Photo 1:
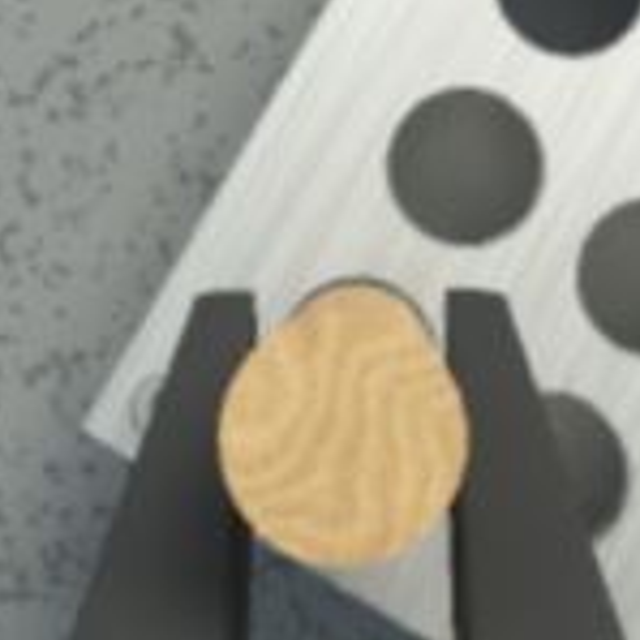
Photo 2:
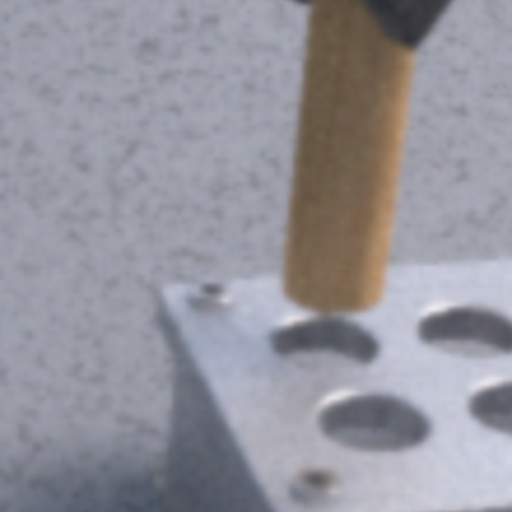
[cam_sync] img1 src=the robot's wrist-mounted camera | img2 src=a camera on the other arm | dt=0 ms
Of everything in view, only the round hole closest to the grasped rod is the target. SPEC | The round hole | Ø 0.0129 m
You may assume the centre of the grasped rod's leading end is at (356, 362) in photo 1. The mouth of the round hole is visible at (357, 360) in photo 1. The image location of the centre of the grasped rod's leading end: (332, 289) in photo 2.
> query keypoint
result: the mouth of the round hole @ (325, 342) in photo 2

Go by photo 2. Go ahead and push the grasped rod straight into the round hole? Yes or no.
Yes. It's lined up and straight, so push it straight in.
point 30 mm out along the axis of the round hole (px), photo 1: (352, 381)
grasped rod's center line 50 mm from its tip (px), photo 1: (348, 406)
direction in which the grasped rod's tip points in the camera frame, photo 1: [0.01, 0.19, 0.98]
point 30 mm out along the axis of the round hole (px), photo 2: (352, 106)
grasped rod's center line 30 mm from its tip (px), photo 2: (360, 47)
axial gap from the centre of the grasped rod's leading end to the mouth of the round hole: 6.9 mm
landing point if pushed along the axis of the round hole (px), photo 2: (326, 341)
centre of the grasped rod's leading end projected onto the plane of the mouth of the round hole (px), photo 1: (357, 358)
